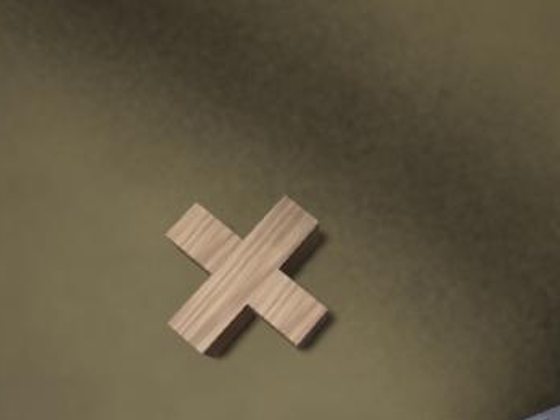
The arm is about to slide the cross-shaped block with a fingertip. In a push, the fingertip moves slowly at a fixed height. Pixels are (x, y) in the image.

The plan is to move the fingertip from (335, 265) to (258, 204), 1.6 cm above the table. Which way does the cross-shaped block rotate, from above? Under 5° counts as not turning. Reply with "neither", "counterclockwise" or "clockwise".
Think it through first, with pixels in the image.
In the image, it goes mostly left.
The center of mass is at (249, 278).
The push's line passes above the center of mass.
Pushing left, above the center of mass, turns it counterclockwise.
Answer: counterclockwise
